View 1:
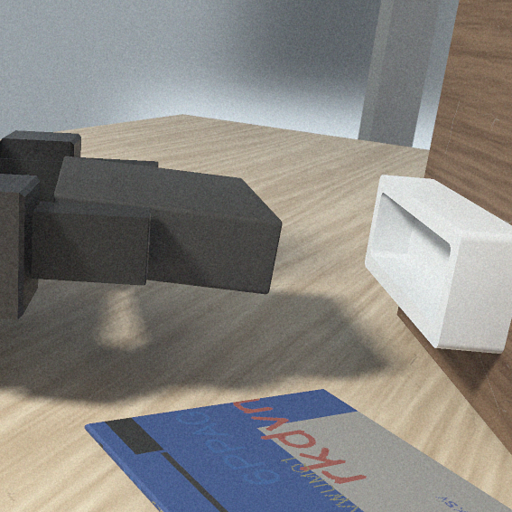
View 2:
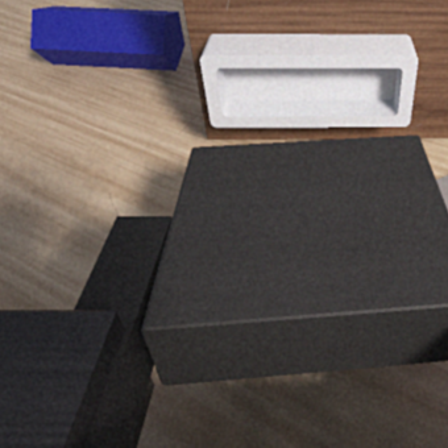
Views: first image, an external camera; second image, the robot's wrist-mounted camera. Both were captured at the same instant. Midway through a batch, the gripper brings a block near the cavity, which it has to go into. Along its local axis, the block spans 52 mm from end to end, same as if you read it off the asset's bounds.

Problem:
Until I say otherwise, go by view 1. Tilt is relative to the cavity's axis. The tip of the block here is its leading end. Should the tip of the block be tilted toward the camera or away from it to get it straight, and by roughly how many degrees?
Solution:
Toward the camera, 3°

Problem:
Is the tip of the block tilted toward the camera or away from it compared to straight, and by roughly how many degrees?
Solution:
Away from the camera, 3°

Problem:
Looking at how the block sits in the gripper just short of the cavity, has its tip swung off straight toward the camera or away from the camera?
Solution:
Its tip has swung 3° away from the camera.

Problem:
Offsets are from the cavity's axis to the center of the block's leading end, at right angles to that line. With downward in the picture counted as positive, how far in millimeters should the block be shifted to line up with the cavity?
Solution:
+2.0 mm

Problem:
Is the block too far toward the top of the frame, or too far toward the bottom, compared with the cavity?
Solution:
Too far toward the top

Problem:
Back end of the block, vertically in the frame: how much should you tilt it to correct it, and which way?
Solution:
2°, down

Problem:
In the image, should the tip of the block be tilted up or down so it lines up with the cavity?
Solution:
up

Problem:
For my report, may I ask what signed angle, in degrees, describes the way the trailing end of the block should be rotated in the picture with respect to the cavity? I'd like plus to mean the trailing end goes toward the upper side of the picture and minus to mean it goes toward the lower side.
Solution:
-2°
